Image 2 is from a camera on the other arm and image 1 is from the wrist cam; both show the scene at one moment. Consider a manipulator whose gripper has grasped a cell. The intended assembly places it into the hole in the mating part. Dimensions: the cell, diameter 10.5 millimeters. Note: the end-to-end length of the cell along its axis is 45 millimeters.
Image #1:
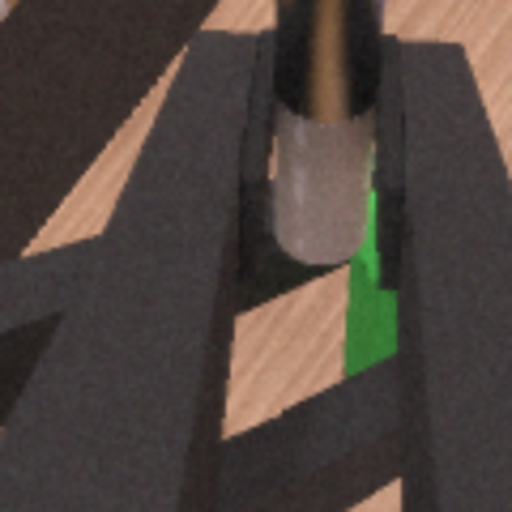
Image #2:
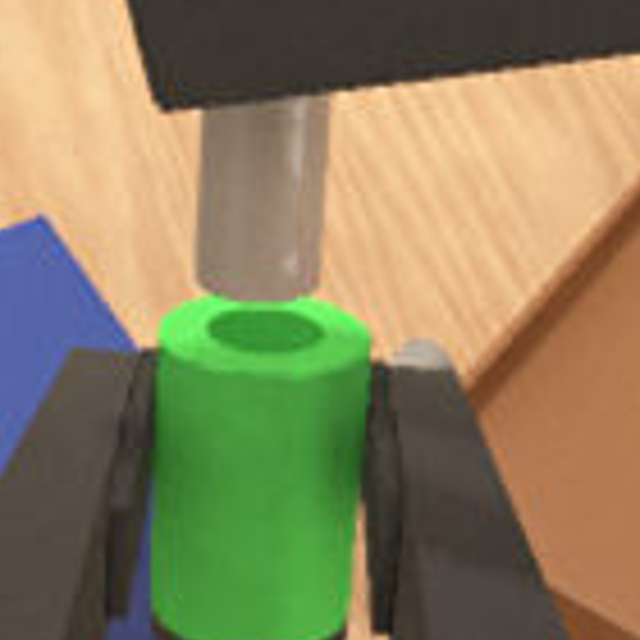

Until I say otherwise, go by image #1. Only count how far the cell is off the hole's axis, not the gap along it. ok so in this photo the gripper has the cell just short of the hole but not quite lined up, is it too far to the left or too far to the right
too far to the left

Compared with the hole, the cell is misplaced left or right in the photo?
Left

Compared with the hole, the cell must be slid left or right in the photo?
Right

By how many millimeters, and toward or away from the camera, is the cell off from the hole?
9 mm toward the camera.
